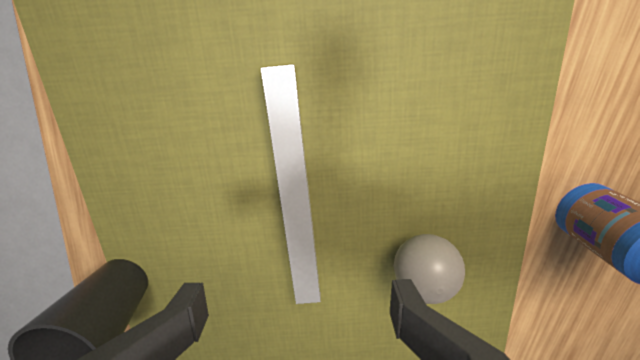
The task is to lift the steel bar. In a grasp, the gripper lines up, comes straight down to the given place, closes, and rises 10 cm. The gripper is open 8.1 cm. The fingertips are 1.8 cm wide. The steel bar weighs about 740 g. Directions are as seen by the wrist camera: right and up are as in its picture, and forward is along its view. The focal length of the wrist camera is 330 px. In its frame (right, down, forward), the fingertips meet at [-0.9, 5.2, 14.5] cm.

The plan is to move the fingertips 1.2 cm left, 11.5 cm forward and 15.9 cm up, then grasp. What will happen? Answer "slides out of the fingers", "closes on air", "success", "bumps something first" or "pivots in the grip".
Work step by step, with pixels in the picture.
Open fingertips: [242, 44] and [344, 43]
Their height above the table: 1.1 cm
Way in: clear.
Between the pads: nothing. They close 0.7 cm to the side of it.
Answer: closes on air
